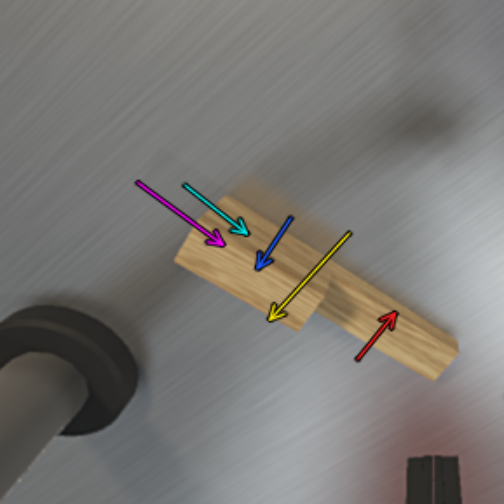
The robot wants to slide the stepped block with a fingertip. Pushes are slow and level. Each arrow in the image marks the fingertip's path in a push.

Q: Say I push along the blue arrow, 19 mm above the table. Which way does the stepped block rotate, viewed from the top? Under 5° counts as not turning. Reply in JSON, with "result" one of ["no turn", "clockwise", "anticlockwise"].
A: {"result": "anticlockwise"}

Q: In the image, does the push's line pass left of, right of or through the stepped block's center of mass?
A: Left of it

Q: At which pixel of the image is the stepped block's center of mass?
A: (302, 282)

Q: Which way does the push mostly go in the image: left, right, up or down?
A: down

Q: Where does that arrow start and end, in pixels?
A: From (290, 218) to (257, 268)
